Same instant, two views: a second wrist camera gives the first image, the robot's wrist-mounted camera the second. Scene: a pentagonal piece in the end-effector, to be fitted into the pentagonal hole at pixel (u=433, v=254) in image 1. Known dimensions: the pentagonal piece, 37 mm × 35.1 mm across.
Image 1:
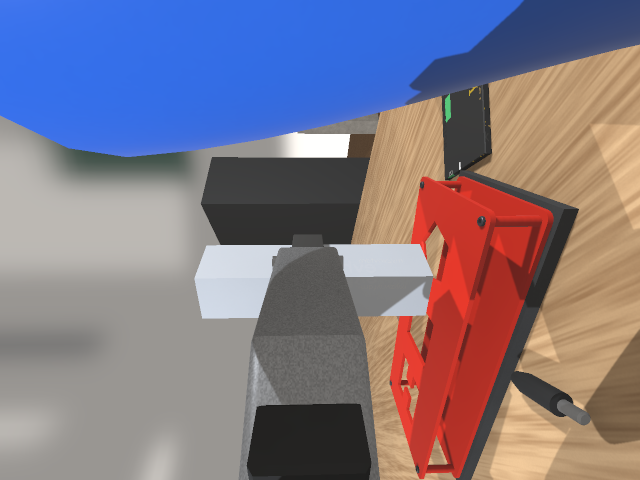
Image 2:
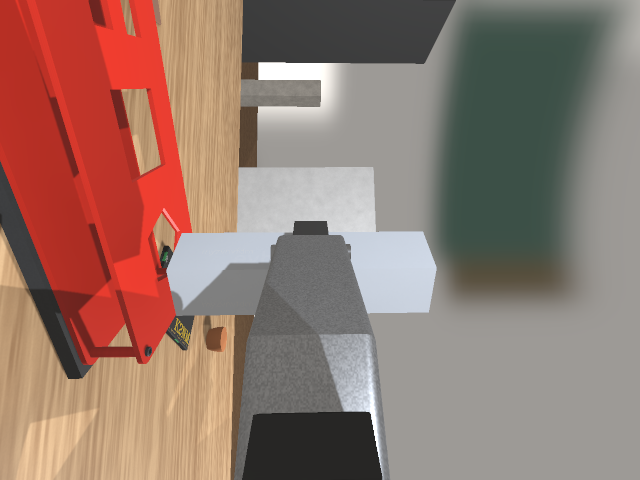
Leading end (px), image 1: (418, 280)
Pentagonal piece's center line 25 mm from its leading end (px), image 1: (371, 280)
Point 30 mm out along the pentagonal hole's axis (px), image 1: (386, 254)
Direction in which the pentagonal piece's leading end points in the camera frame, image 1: [1.00, -0.01, 0.03]
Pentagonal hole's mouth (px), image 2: (166, 246)
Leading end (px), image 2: (184, 274)
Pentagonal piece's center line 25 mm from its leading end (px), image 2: (238, 274)
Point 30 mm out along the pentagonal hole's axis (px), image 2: (221, 245)
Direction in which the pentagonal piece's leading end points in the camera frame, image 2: [-1.00, 0.01, -0.03]
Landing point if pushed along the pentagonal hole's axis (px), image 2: (139, 275)
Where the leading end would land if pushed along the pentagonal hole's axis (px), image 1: (455, 279)
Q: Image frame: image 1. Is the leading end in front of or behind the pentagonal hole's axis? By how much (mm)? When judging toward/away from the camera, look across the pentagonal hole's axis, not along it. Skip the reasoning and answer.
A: 27.2 mm in front
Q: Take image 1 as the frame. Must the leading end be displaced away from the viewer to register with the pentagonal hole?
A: Yes
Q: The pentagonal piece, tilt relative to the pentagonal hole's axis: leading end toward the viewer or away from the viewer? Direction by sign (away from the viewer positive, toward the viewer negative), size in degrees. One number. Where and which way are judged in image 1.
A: 0
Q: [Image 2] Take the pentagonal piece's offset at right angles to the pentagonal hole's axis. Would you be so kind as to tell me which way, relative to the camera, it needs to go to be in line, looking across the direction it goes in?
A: Away from the camera
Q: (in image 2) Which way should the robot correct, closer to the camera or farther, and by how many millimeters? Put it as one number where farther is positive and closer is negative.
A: +27.5 mm
